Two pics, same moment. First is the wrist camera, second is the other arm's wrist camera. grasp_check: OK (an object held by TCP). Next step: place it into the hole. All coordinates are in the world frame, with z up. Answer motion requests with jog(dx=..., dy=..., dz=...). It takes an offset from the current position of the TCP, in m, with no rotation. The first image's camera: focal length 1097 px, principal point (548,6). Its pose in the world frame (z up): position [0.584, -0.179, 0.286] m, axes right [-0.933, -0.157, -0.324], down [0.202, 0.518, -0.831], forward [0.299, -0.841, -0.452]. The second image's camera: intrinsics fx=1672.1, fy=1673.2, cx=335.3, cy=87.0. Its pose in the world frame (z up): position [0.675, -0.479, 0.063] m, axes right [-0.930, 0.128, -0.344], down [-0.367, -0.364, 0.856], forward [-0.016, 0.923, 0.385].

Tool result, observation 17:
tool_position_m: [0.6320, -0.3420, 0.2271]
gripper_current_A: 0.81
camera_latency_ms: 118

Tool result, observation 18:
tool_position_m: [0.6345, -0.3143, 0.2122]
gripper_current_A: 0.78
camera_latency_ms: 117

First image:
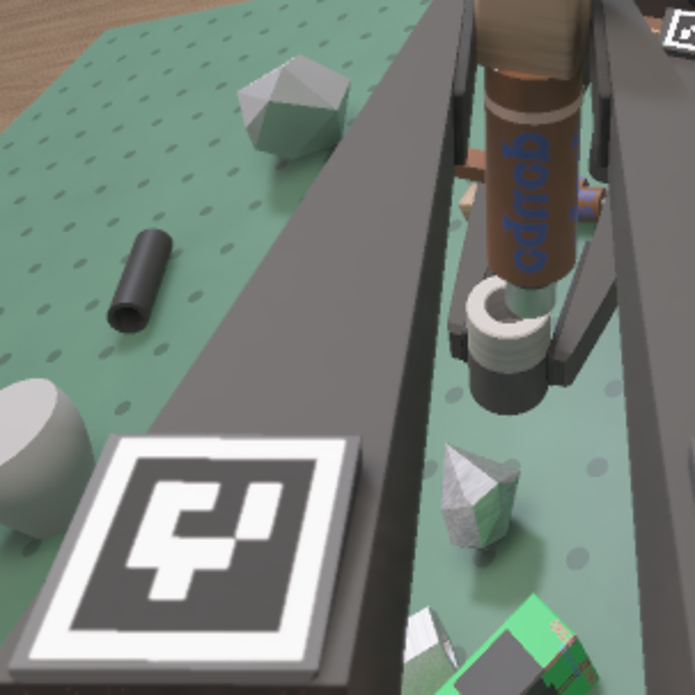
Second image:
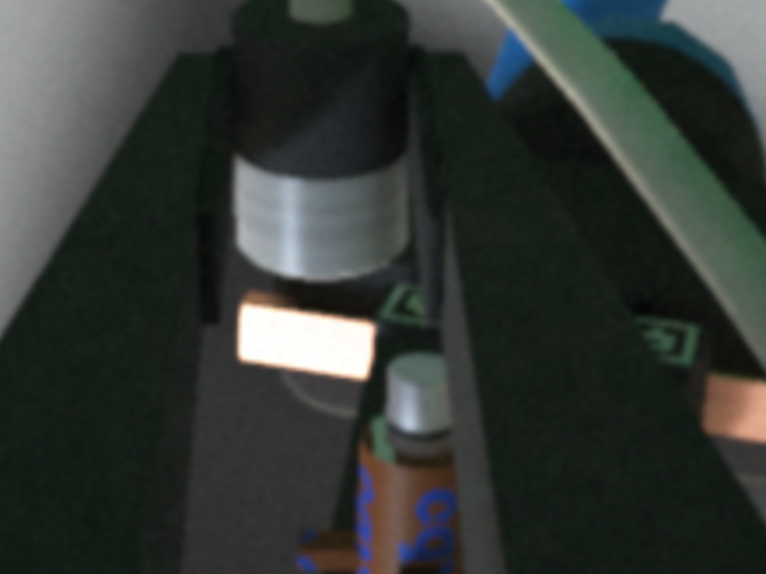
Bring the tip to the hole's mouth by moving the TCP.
jog(dx=0.0184, dy=-0.0262, dz=-0.0250)
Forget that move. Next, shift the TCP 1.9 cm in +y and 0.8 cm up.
jog(dx=0.0000, dy=0.0190, dz=0.0080)
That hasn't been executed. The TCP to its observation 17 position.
jog(dx=-0.0025, dy=-0.0277, dz=0.0149)
